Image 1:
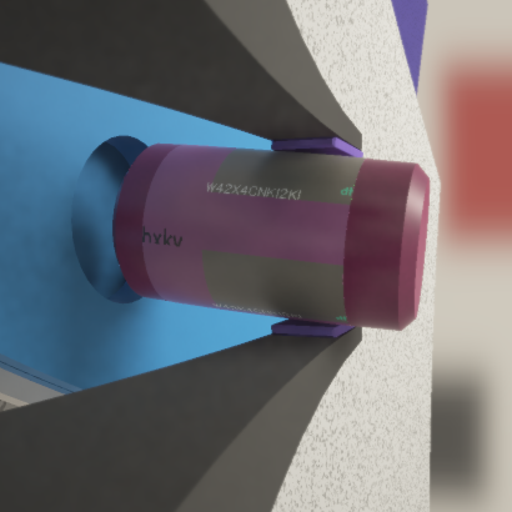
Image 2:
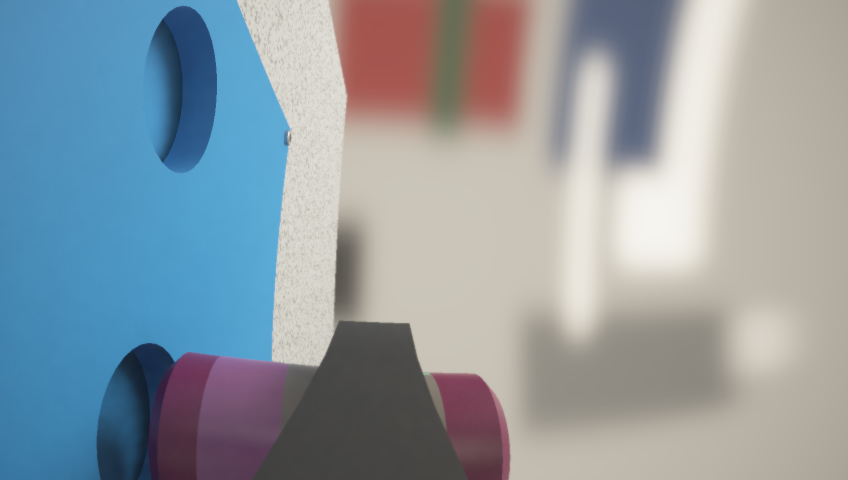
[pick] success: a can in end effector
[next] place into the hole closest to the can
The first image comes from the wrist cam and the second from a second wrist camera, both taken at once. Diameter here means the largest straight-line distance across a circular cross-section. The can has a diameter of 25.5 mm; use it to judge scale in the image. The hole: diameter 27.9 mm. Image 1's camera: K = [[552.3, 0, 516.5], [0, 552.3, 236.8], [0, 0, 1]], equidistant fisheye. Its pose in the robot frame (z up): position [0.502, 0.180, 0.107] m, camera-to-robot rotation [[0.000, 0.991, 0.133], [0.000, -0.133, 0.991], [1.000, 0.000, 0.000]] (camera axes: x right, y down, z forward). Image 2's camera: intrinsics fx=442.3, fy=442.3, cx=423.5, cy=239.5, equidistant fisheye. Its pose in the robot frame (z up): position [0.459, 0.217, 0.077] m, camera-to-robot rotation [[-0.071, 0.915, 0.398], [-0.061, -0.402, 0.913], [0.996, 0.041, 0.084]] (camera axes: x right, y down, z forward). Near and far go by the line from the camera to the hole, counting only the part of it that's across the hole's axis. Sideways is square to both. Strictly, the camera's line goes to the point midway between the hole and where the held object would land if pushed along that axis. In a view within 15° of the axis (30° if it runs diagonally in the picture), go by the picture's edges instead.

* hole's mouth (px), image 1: (127, 219)
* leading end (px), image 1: (147, 219)
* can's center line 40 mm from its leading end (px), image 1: (375, 243)
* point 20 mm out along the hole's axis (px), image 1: (223, 217)
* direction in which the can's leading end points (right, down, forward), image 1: [-0.99, -0.10, -0.11]
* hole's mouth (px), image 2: (149, 435)
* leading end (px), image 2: (173, 433)
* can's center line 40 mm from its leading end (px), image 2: (437, 453)
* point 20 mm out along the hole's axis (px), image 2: (275, 454)
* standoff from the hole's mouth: 4 mm
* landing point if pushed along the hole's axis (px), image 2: (152, 429)
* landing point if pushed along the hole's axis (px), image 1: (132, 219)

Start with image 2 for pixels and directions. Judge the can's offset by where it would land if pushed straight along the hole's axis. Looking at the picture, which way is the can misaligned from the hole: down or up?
Up

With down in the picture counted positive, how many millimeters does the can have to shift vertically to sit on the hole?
1 mm

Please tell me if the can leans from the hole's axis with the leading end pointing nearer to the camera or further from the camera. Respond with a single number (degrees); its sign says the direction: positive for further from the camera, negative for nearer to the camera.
-8.5

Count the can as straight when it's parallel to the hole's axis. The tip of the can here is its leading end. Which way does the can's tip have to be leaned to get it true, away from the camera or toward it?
Away

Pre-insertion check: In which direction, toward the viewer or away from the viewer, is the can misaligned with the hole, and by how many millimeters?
Away from the viewer, 1 mm
